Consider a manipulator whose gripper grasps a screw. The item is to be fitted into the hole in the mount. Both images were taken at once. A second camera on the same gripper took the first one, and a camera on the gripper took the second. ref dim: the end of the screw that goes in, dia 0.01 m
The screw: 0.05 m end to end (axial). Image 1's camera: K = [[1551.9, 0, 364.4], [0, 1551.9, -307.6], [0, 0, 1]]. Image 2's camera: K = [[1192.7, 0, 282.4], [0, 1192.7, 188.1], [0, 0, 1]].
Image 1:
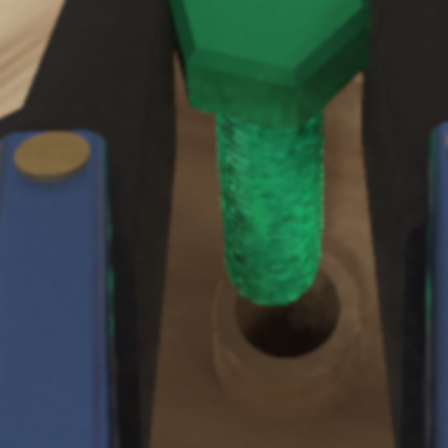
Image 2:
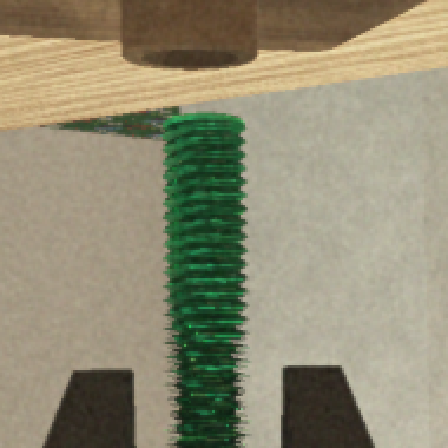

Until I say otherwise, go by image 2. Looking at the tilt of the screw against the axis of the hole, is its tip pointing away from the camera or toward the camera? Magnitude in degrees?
6° away
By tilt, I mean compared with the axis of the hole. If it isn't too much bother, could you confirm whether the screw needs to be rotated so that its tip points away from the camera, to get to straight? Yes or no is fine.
No
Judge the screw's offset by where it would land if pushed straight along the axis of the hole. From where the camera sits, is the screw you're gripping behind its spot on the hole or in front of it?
Behind
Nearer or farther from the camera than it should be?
farther
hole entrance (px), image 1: (287, 307)
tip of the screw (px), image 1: (272, 260)
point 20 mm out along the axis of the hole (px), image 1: (288, 201)
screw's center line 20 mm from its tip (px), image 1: (271, 166)
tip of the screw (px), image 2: (203, 121)
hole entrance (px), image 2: (190, 58)
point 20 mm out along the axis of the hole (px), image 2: (191, 230)
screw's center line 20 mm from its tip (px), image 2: (206, 292)
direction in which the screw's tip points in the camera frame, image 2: [-0.03, -0.98, 0.18]
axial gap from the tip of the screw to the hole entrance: 7 mm
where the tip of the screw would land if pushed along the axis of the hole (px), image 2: (203, 60)
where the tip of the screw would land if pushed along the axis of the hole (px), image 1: (273, 297)
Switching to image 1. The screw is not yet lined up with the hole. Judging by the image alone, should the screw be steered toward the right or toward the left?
Toward the right
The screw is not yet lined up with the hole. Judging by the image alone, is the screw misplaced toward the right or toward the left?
Toward the left
